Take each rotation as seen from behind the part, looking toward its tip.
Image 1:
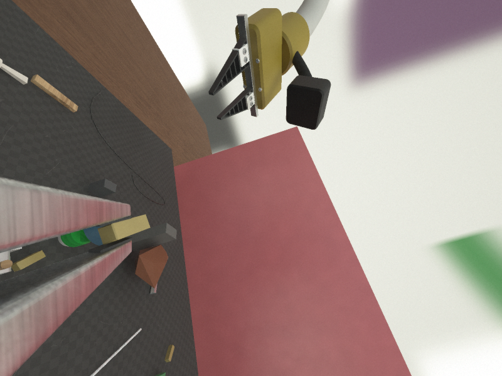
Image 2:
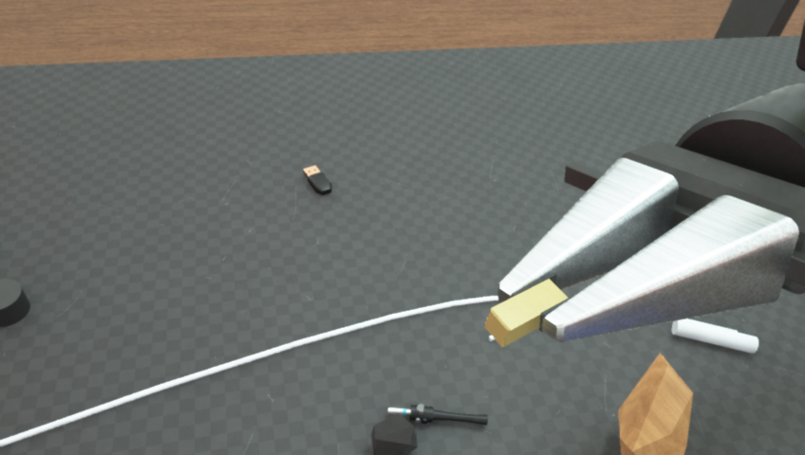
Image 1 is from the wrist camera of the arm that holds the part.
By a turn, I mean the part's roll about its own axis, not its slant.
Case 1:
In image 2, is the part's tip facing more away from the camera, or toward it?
toward
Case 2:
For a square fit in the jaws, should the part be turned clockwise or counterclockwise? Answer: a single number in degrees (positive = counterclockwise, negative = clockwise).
-19
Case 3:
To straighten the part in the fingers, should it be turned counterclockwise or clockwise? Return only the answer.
clockwise
